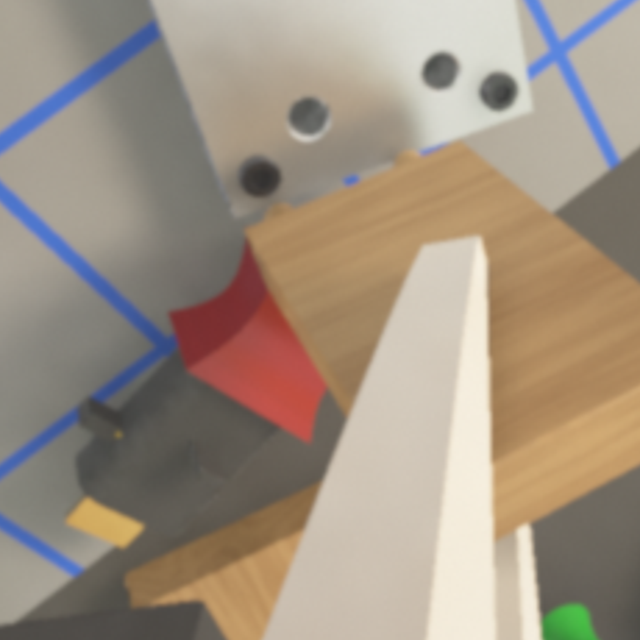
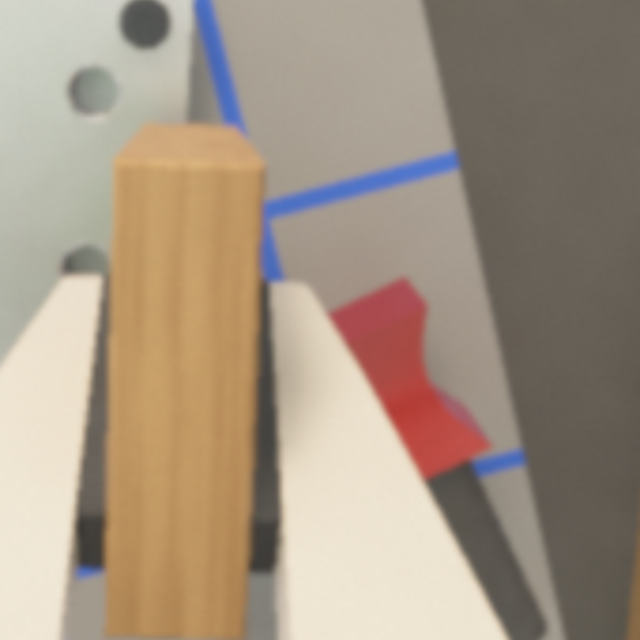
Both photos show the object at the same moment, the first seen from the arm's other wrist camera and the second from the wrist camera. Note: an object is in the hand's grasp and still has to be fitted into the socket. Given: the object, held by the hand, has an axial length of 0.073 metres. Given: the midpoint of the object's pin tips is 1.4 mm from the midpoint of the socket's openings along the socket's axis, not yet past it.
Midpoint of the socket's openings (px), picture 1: [376, 95]
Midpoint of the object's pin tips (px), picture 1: [344, 190]
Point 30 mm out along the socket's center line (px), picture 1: [451, 167]
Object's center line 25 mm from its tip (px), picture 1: [404, 258]
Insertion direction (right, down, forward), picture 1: [-0.42, -0.49, 0.76]
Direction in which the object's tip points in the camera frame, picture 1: [-0.45, -0.48, 0.75]
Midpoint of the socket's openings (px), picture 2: [90, 182]
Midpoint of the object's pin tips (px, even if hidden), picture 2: [186, 263]
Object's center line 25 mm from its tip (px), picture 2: [185, 297]
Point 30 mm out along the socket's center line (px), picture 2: [66, 217]
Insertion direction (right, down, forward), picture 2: [-0.02, -0.23, 0.97]
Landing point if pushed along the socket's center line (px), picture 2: [186, 261]
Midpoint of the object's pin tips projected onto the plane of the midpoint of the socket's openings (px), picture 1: [341, 186]

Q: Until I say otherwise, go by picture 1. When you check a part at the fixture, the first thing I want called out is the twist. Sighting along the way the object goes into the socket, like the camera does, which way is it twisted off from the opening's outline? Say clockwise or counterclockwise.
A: counterclockwise

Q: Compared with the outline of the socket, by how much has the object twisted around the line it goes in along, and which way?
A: Anticlockwise, 2°.

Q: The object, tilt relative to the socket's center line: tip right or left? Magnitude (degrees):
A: 2° left

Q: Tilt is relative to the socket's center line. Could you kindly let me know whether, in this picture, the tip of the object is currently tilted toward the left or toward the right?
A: The tip is tilted toward the left.

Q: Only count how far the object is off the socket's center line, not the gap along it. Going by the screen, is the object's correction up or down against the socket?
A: The correction is up on the screen.
